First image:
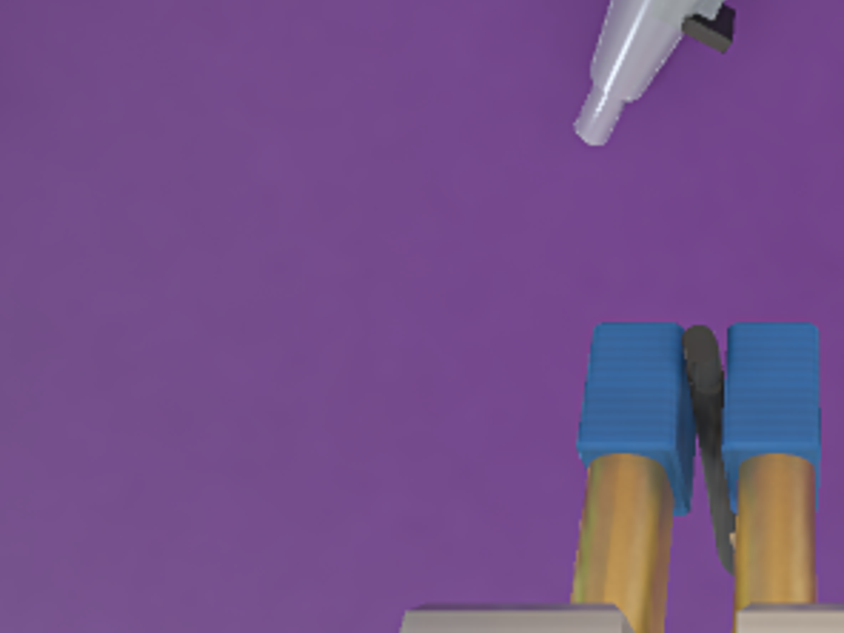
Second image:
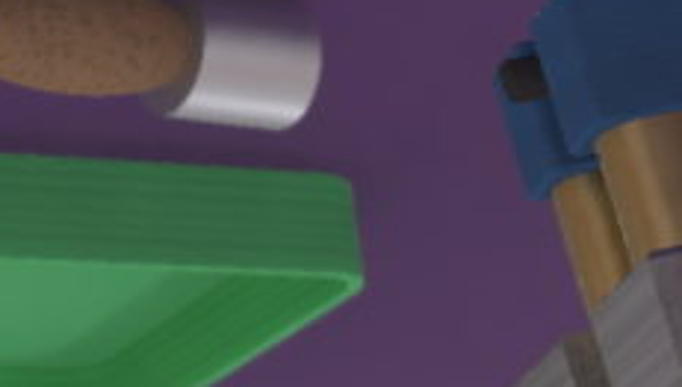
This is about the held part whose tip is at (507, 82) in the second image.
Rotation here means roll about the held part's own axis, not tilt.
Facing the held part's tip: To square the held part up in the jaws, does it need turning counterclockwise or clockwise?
Clockwise
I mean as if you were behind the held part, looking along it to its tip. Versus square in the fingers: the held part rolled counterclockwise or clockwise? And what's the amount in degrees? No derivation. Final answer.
Clockwise, 20°
